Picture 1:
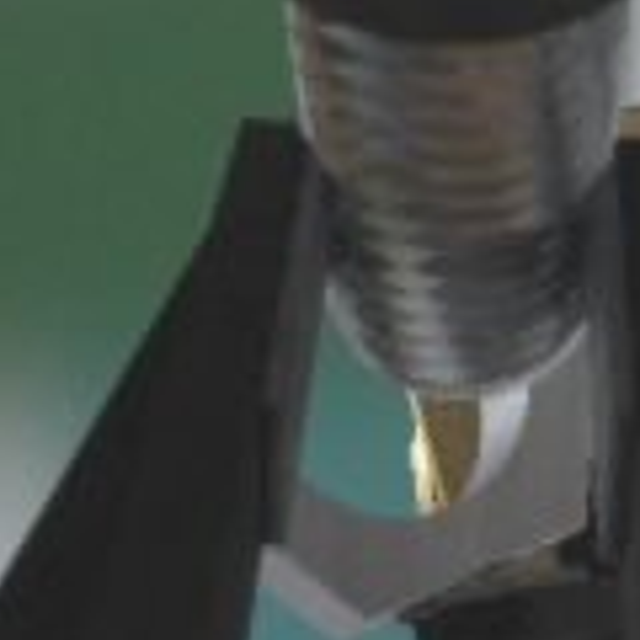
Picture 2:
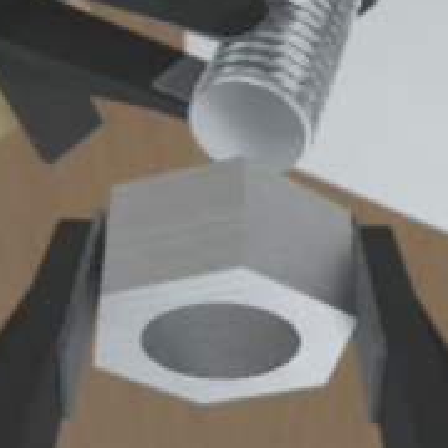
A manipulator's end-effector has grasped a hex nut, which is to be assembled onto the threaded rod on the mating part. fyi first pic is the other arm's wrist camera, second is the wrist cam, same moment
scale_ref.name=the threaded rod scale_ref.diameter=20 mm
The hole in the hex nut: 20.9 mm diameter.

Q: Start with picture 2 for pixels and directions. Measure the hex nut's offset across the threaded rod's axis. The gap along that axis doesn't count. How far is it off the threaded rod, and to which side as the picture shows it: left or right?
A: 3 mm to the right

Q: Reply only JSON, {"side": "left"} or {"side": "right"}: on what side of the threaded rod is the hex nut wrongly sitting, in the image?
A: {"side": "right"}

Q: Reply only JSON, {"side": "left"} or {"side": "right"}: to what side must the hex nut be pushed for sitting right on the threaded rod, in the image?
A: {"side": "left"}

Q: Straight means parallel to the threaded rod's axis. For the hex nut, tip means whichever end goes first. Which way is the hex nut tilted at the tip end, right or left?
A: Left

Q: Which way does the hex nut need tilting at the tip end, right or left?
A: Right

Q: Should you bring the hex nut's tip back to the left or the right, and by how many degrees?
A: The right, 17.2°

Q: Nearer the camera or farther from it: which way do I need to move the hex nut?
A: Nearer the camera.

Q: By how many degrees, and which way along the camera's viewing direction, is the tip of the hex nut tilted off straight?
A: 3.8° toward the camera
